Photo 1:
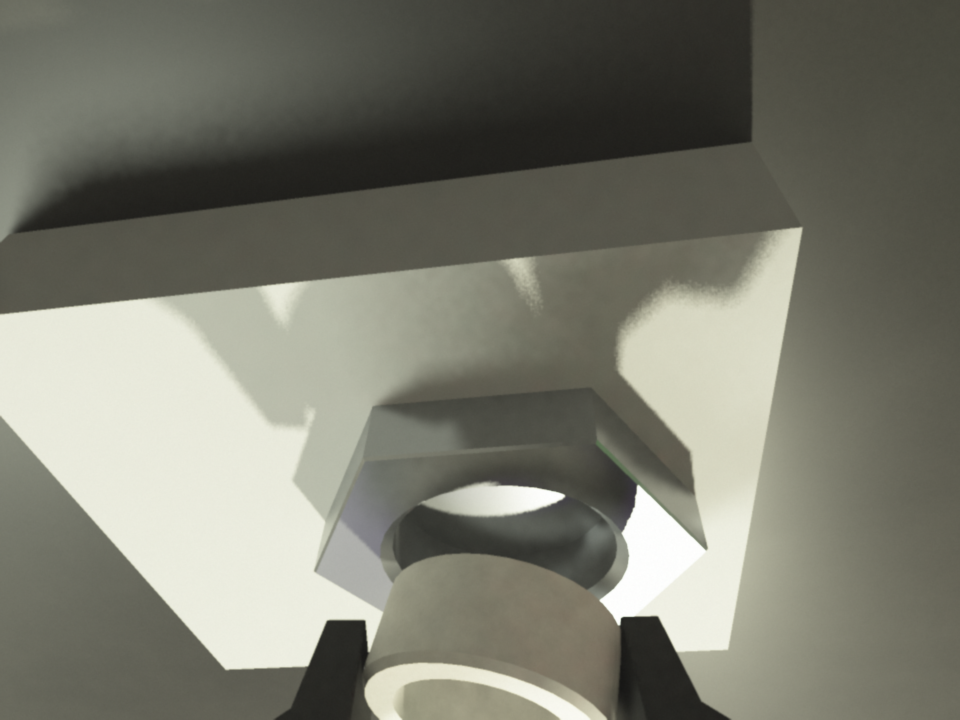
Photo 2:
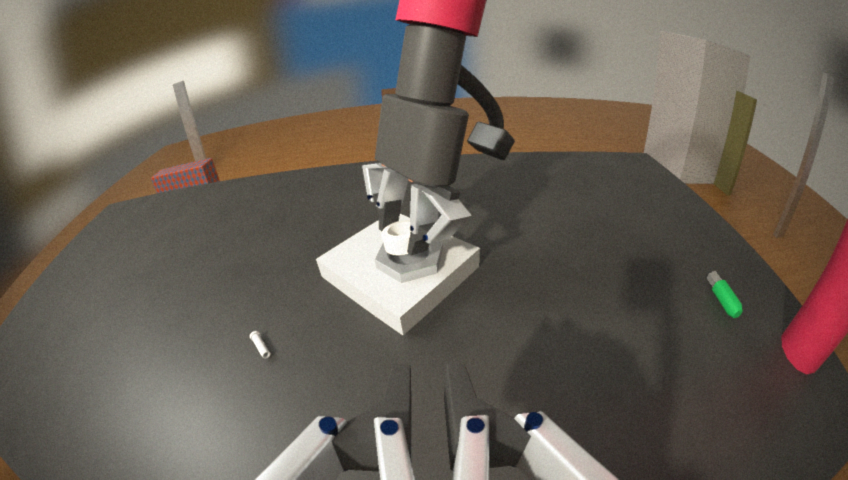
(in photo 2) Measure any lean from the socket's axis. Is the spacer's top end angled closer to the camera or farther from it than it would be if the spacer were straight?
It's angled farther from the camera.
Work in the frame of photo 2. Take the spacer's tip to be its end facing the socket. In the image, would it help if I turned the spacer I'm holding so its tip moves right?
No
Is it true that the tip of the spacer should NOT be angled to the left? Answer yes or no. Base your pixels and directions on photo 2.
no
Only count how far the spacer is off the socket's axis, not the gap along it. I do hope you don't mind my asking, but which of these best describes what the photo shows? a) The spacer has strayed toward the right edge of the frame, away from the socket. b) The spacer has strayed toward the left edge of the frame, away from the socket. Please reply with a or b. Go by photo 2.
b
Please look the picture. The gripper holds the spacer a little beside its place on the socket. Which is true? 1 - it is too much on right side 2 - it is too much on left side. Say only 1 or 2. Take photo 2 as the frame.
2
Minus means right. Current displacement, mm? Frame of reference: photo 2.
2 mm
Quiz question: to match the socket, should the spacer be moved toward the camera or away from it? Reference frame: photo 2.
Away from it
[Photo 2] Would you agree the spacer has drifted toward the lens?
Yes
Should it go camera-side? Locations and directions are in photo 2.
No.
